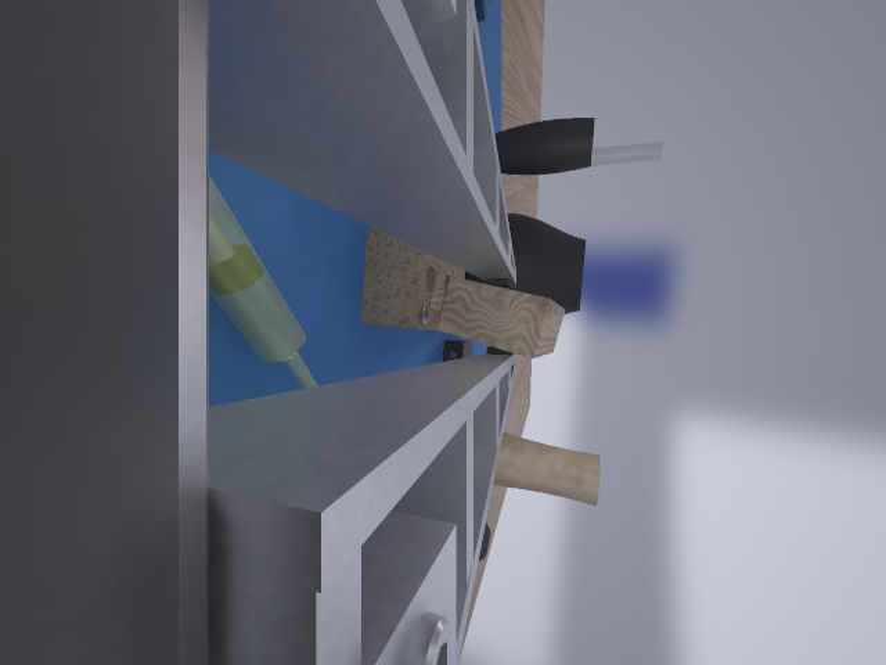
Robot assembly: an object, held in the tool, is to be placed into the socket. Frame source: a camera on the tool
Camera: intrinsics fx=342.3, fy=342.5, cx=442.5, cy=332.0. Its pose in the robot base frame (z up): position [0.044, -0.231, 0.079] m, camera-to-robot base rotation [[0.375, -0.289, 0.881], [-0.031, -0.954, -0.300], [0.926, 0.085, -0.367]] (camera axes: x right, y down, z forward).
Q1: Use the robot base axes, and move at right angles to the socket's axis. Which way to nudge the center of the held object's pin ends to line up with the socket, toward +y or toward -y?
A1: +y
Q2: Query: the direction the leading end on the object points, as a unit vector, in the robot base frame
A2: [0.11, 0.15, -0.98]
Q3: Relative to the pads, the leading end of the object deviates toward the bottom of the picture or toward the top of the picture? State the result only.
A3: Up
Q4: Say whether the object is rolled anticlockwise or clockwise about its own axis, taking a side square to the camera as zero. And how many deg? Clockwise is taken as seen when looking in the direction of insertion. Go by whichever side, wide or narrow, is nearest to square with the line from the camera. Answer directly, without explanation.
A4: 1° anticlockwise
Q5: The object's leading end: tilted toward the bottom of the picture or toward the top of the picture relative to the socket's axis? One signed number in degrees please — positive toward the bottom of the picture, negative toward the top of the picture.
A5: -10
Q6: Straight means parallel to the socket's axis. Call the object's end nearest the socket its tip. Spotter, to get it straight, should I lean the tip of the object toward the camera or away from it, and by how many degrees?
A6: Toward the camera, 4°
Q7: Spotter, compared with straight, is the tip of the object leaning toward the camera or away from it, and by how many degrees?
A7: Away from the camera, 4°
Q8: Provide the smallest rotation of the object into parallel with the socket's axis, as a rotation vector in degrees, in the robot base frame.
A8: [-9, 6, 0]
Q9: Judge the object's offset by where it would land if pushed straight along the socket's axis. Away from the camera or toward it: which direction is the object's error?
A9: Toward the camera.
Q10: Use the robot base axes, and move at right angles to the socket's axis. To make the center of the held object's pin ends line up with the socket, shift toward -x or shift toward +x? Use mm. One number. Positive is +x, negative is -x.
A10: 12
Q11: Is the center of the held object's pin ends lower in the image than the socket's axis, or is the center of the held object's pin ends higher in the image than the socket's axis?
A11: Lower
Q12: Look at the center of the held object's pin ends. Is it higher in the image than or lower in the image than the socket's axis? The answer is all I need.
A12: Lower
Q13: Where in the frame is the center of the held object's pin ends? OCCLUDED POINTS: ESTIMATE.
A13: (446, 302)
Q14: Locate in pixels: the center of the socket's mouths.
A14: (441, 282)
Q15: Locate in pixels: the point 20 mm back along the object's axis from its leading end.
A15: (494, 315)
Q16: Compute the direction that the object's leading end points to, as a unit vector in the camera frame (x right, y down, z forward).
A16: [-0.87, -0.26, 0.41]
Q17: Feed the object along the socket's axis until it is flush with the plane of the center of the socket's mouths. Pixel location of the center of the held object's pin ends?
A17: (430, 302)
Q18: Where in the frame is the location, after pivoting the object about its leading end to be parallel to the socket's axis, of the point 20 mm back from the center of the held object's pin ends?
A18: (496, 305)
